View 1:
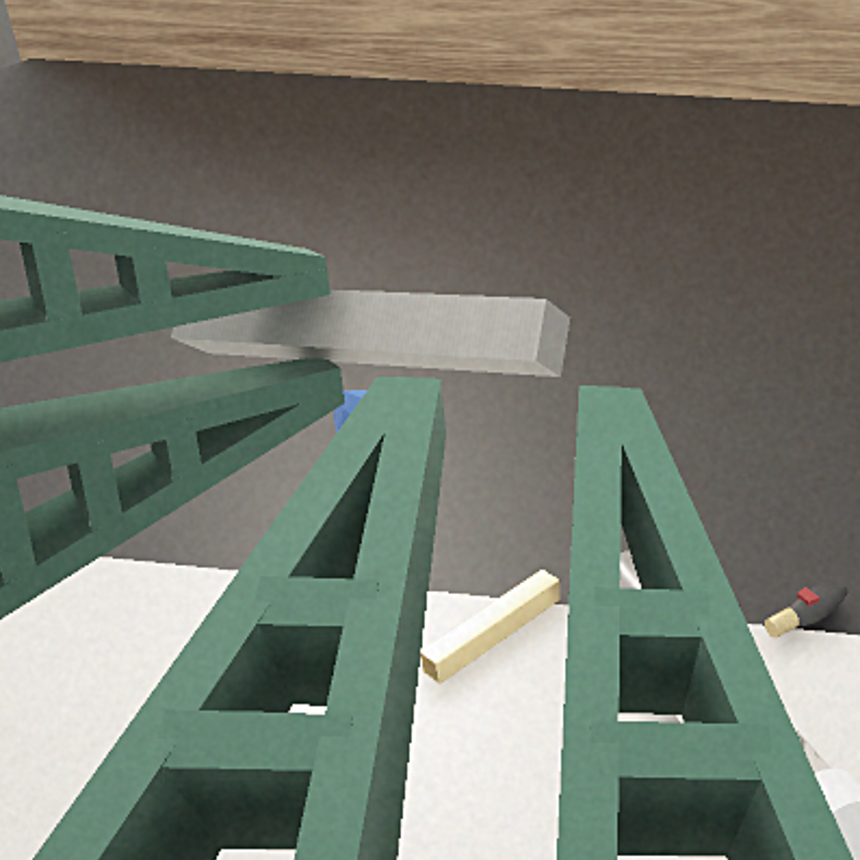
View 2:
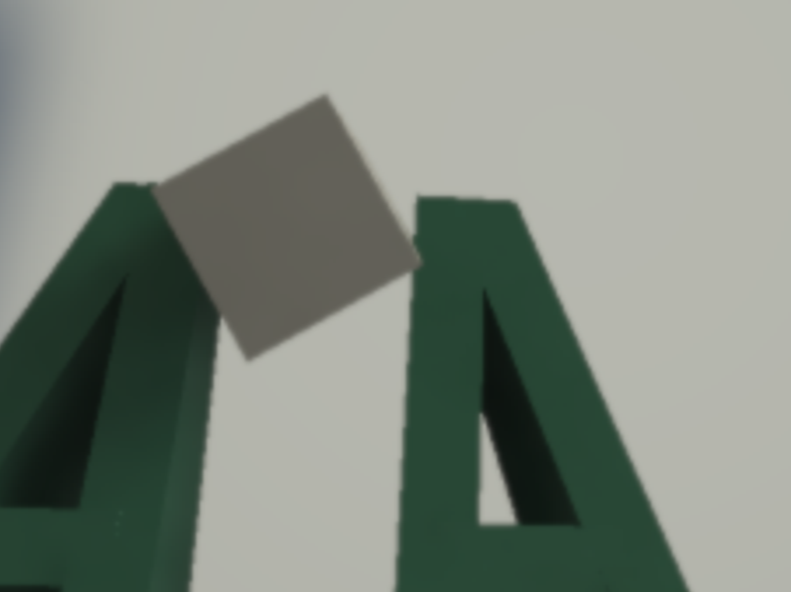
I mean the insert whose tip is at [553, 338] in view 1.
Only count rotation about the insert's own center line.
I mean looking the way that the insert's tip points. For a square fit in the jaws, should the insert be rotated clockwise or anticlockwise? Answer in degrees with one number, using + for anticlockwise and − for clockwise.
-32

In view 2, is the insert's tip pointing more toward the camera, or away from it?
Away
